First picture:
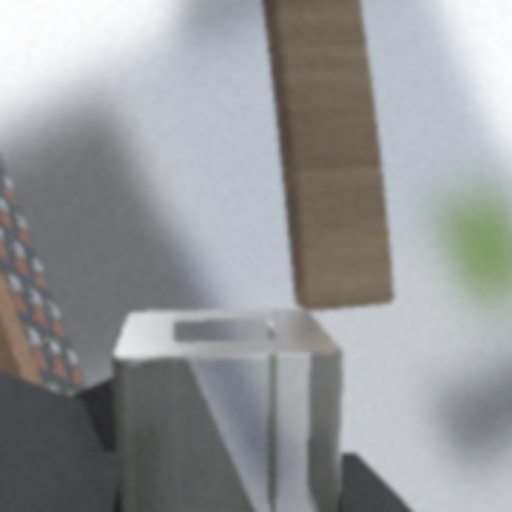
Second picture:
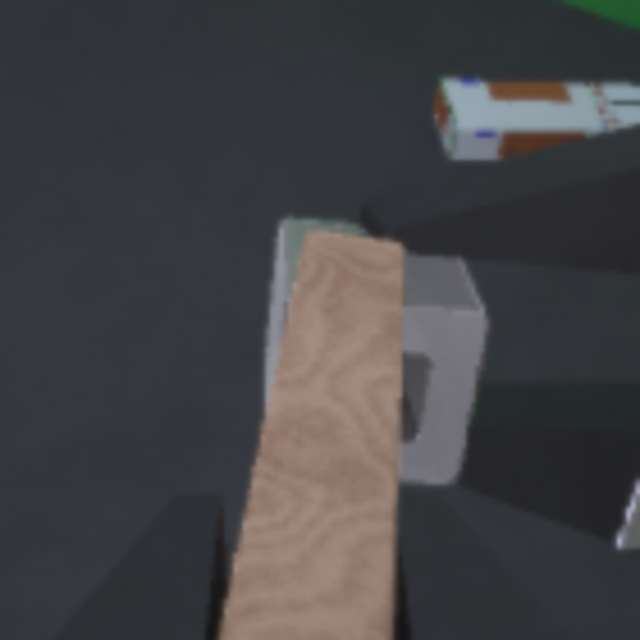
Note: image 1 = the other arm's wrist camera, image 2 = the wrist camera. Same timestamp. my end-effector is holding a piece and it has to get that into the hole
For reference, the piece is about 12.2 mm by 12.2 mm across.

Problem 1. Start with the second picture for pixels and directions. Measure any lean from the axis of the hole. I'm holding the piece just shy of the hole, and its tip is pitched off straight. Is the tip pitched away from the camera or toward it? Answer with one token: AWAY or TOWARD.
TOWARD

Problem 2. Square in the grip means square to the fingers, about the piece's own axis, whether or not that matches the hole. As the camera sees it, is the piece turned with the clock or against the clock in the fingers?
with

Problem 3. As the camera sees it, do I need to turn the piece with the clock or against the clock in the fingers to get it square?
against

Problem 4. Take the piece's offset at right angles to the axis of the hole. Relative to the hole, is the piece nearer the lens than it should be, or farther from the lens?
Nearer

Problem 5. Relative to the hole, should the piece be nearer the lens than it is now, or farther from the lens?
Farther

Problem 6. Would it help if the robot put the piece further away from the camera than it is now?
Yes

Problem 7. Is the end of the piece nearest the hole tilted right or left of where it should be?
right
